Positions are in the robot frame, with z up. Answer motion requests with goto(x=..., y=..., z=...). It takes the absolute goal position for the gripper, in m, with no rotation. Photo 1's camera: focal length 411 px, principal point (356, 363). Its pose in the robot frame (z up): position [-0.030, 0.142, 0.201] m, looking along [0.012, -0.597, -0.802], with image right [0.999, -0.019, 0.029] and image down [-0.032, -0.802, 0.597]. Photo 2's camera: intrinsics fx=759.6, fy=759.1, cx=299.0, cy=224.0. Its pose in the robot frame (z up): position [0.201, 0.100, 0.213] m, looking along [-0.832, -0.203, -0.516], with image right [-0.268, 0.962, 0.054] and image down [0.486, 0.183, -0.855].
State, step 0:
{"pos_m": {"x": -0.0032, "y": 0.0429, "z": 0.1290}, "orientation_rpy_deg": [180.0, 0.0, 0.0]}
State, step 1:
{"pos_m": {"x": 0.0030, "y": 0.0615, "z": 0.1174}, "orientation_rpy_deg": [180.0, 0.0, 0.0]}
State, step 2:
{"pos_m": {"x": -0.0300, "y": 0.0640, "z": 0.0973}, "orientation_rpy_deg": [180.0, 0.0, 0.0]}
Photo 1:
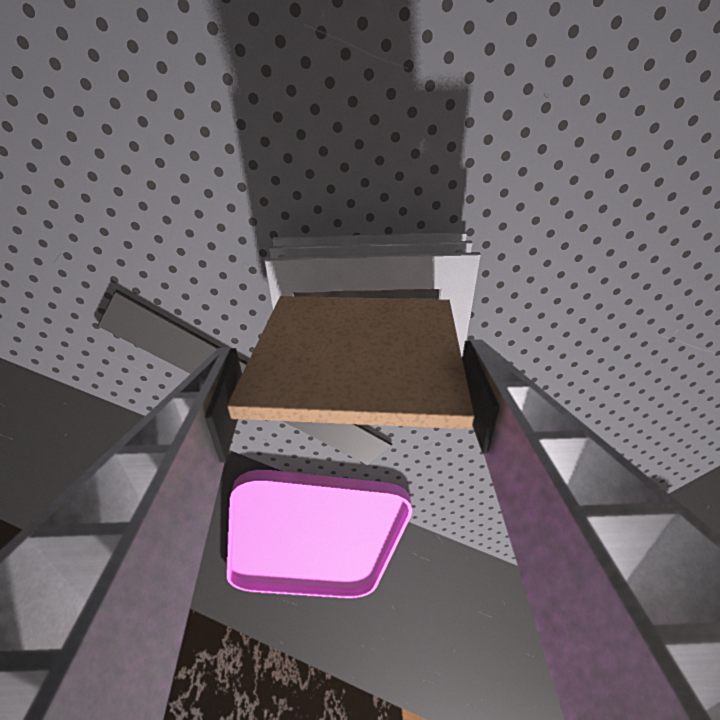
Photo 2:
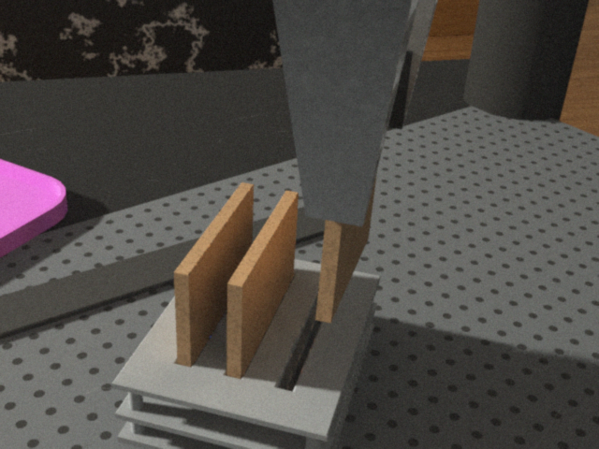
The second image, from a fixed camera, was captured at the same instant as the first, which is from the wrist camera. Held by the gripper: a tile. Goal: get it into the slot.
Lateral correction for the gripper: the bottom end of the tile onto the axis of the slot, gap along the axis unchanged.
goto(x=-0.0276, y=0.0532, z=0.0973)
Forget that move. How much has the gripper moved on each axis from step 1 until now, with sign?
{"x": -0.0330, "y": 0.0025, "z": -0.0201}
